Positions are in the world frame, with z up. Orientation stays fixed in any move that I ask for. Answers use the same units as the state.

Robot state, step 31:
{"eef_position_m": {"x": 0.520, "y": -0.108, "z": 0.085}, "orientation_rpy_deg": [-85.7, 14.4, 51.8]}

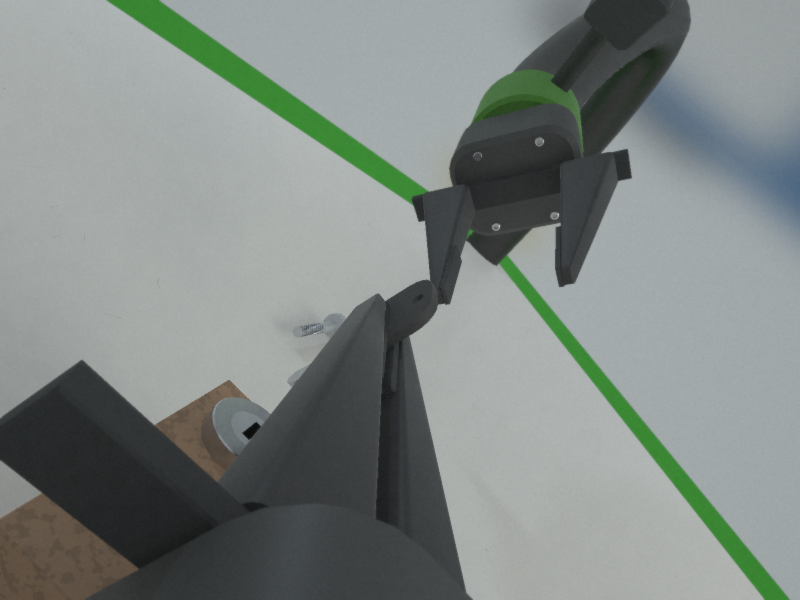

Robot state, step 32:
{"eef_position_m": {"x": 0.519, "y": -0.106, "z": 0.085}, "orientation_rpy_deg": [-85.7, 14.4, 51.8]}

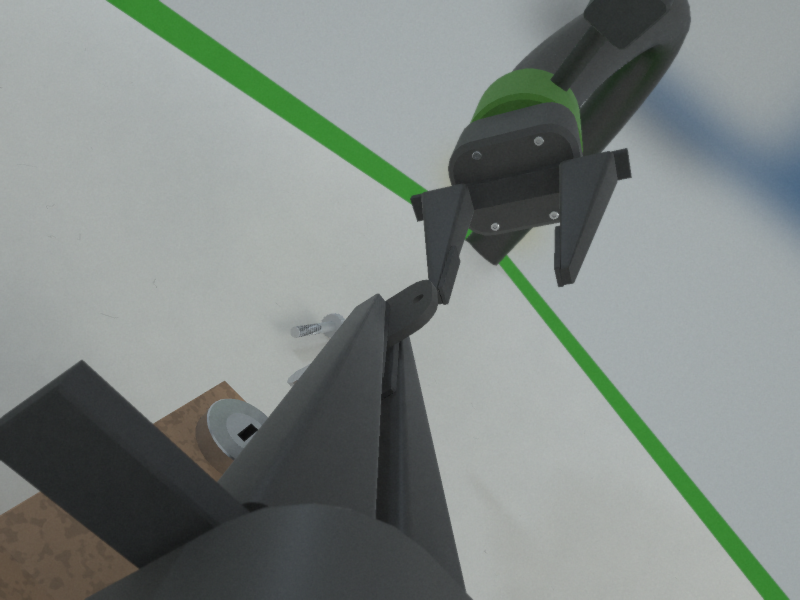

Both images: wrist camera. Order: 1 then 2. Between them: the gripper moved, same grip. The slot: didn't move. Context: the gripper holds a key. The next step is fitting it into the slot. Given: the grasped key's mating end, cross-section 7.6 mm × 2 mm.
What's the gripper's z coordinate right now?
0.085
